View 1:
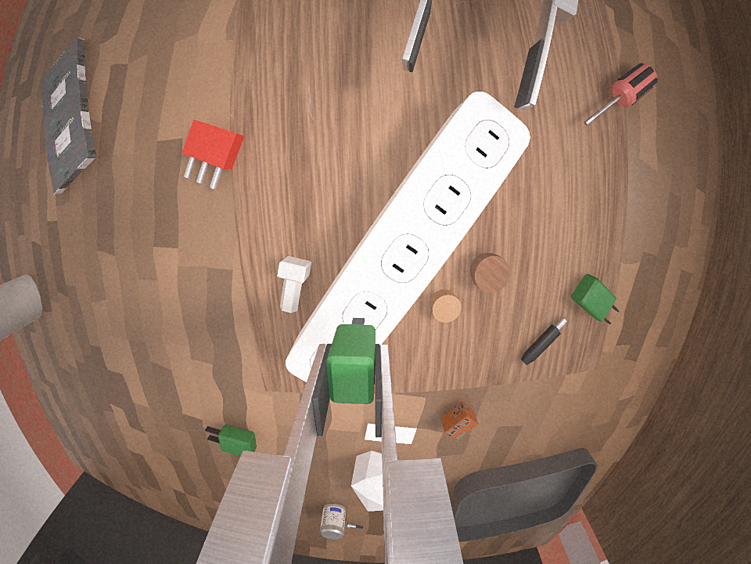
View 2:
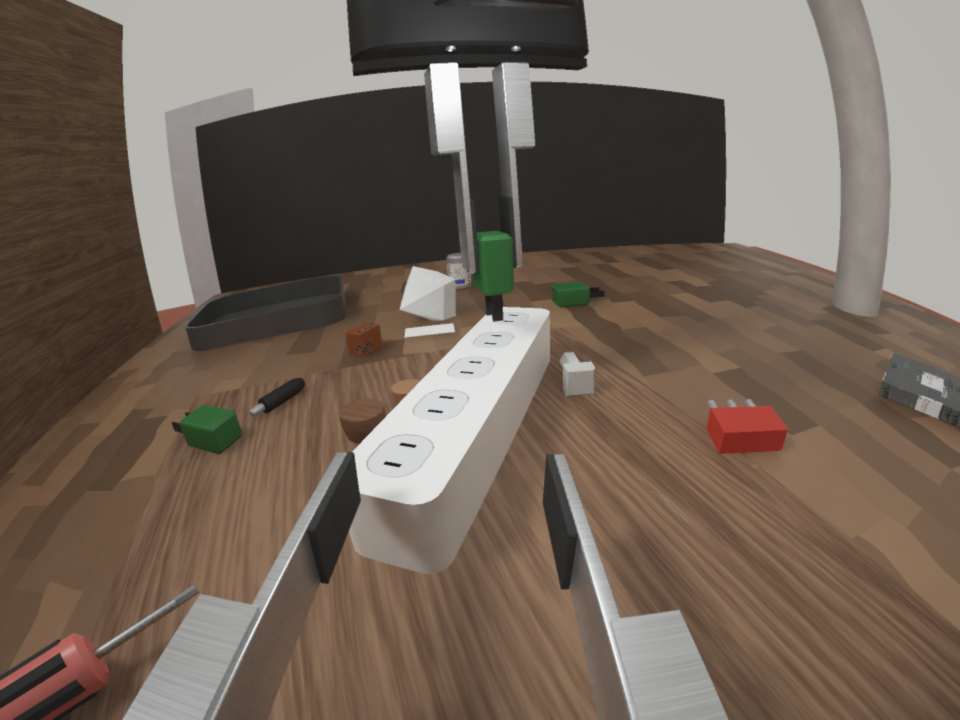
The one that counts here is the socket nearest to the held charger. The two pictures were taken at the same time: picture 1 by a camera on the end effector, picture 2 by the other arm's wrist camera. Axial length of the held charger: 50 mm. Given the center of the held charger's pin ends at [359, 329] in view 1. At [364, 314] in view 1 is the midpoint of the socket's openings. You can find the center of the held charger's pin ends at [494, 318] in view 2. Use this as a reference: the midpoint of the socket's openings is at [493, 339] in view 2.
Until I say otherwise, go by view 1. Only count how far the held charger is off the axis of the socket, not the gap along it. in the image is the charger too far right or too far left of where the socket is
too far left

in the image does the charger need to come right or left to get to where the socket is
right

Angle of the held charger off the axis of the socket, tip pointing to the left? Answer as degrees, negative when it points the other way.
-1

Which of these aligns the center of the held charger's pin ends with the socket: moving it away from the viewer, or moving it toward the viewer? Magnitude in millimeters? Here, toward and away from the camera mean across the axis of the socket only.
4 mm toward

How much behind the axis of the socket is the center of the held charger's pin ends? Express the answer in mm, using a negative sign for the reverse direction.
+4

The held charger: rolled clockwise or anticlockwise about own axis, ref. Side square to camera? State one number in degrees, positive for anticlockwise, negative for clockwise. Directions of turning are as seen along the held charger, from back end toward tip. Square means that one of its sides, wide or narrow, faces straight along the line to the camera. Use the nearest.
+9

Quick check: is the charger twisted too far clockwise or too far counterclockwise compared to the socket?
counterclockwise

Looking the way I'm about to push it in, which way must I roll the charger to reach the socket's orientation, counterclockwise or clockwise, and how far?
Clockwise, 34°.
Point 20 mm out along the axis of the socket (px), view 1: [363, 329]
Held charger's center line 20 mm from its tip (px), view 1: [356, 347]
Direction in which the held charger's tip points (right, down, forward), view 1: [0.03, -0.30, 0.95]
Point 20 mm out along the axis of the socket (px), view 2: [491, 306]
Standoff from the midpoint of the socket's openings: 12 mm
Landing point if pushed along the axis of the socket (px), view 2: [495, 336]
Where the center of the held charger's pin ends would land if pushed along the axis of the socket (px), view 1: [360, 320]

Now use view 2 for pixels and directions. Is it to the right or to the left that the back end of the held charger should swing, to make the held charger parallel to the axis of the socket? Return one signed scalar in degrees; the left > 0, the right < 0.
+1
